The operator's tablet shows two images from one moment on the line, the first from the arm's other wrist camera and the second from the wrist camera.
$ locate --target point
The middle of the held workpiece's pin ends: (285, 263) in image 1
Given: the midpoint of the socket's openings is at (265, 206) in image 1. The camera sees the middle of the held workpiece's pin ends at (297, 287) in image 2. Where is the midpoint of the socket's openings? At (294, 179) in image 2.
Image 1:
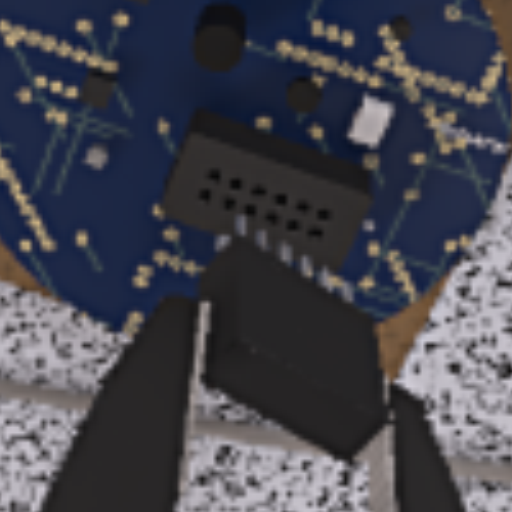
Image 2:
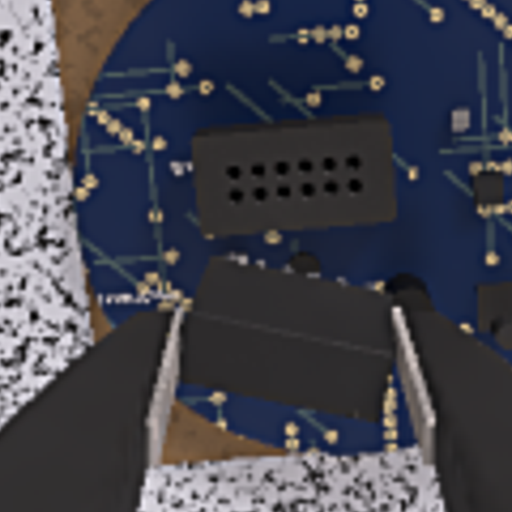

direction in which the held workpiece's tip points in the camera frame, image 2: [0.04, -0.26, 0.96]
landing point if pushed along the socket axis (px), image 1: (289, 162)
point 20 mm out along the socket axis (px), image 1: (260, 278)
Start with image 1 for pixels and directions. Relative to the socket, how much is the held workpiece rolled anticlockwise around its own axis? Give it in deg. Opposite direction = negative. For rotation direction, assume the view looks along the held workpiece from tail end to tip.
-17
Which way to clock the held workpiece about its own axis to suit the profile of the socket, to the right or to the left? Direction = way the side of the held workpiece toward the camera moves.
left
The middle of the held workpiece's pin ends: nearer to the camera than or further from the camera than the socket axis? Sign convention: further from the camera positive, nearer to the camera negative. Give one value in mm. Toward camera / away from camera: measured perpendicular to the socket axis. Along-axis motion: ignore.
-7.7
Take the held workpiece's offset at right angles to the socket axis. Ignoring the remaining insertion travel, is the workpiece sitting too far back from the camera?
No.
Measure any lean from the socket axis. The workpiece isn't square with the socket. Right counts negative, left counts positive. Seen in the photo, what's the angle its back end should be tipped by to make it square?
3°
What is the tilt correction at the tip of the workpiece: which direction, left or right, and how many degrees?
Right, 3°
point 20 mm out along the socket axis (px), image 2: (296, 208)
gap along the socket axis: 27.9 mm
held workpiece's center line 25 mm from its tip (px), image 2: (287, 353)
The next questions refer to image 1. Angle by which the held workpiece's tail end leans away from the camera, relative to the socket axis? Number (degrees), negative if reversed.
1
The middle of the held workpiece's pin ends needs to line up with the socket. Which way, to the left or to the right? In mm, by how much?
left, 3.2 mm
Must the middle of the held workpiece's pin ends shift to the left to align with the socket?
yes
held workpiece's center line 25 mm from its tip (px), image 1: (293, 379)
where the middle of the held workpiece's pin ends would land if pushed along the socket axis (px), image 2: (295, 235)
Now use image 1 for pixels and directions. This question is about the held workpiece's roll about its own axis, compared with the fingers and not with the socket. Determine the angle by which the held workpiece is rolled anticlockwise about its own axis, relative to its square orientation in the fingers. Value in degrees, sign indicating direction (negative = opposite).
-11
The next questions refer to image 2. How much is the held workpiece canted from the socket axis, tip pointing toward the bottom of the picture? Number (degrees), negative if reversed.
-1
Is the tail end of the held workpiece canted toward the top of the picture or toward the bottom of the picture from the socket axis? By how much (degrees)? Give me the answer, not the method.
down, 1 degree
